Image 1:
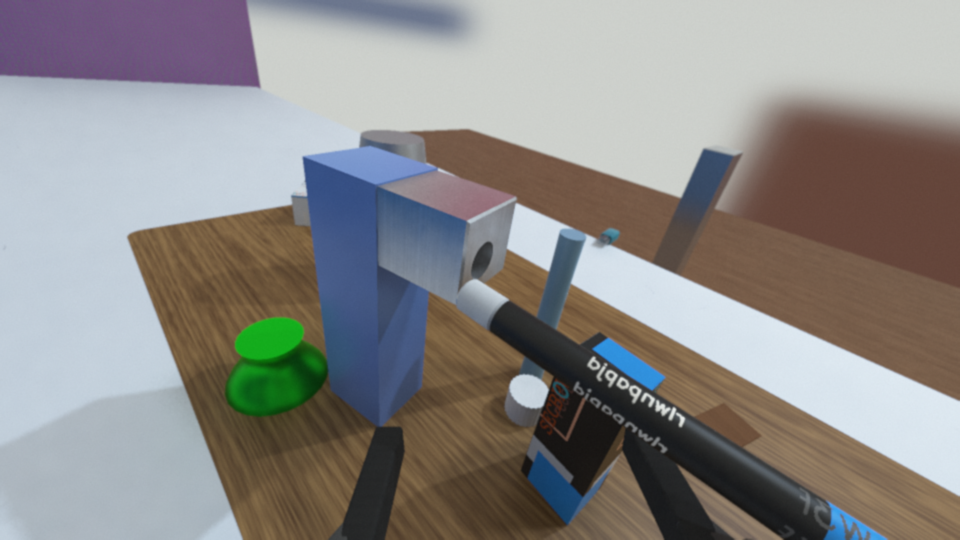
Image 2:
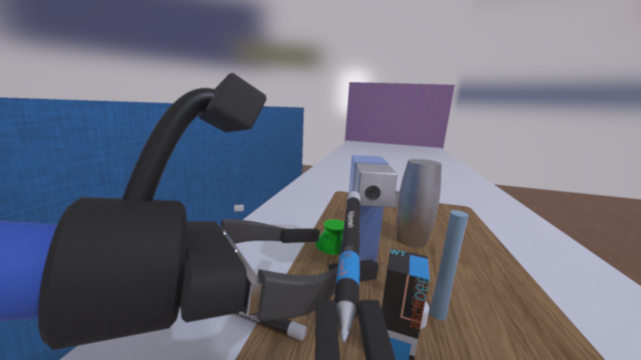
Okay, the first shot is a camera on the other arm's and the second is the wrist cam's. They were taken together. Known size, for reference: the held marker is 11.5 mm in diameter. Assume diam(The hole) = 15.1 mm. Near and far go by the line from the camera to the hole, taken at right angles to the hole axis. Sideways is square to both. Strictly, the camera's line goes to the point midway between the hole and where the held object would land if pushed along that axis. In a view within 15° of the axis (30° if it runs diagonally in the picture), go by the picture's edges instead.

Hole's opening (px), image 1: (482, 260)
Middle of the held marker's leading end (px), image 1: (465, 293)
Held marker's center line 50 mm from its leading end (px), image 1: (607, 387)
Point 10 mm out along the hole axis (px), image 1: (506, 270)
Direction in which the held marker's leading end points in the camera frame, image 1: [-0.76, -0.46, 0.46]
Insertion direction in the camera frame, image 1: [-0.84, -0.37, 0.41]
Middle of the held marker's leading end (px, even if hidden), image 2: (353, 196)
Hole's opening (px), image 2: (372, 193)
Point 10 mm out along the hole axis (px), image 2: (374, 196)
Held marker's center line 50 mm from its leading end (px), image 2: (352, 222)
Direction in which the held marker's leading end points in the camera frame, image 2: [0.15, -0.32, 0.94]
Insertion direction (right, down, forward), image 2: [0.03, -0.27, 0.96]
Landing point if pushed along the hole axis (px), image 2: (353, 194)
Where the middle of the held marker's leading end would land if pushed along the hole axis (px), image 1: (453, 287)
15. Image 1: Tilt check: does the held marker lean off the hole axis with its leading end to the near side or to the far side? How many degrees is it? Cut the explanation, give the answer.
Far side, 3.5°
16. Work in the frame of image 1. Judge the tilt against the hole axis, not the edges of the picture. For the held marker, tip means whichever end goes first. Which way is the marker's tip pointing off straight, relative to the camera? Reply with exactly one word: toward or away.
away
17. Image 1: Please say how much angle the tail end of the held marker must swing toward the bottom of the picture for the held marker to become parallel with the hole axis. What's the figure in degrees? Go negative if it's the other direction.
-6.6
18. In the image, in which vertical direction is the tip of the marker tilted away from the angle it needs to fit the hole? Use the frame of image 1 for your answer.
Up
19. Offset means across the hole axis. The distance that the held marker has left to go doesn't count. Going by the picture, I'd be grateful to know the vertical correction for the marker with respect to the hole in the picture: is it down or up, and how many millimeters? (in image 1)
Up, 12.7 mm
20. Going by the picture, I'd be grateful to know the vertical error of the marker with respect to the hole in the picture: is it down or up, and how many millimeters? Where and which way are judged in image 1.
Down, 12.7 mm
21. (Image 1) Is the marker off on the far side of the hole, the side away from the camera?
No
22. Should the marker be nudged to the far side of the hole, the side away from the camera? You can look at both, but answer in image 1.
Yes
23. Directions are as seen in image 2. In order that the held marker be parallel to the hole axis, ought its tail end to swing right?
Yes
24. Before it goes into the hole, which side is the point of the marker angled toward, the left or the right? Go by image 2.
It's angled toward the right.
